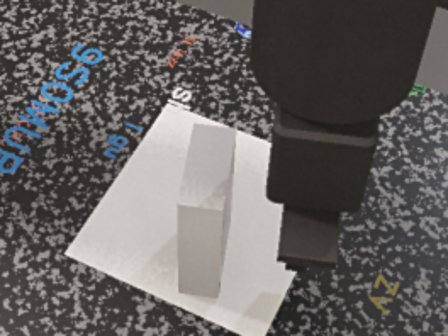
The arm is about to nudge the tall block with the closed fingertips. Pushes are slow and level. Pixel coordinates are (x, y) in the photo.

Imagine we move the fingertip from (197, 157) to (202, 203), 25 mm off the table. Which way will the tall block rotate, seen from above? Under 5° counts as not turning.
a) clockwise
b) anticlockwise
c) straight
c
